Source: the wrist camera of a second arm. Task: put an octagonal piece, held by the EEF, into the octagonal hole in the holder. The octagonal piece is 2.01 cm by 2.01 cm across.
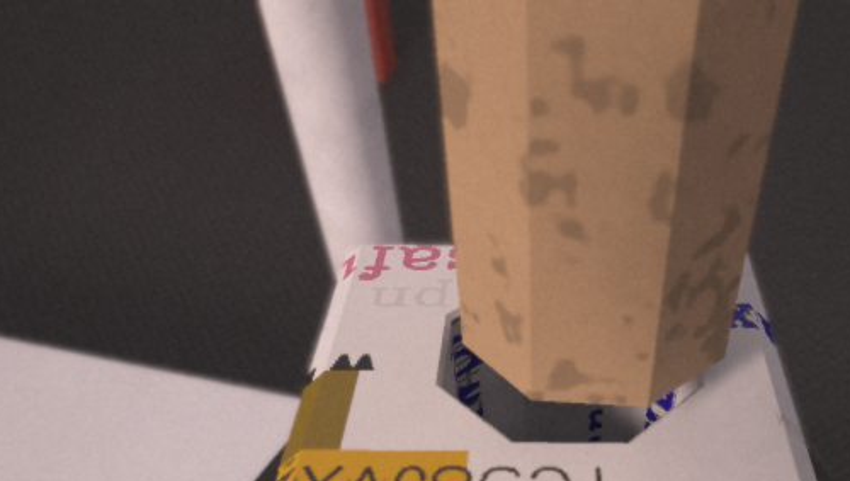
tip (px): (594, 317)
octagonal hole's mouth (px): (569, 348)
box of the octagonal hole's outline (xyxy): [443, 275, 696, 439]
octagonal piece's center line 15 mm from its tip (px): (604, 140)
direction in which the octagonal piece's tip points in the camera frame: [0.00, 0.72, 0.69]
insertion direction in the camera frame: [0.00, 0.71, 0.71]
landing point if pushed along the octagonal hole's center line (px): (592, 347)
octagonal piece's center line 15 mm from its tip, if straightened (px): (604, 142)
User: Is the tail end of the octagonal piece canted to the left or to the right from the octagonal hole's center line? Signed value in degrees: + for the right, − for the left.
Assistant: 0
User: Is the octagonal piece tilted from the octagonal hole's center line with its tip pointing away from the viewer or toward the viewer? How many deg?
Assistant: 1° toward
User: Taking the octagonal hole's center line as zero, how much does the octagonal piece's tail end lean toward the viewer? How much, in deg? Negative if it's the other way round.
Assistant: -1
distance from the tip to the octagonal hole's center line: 2.0 mm
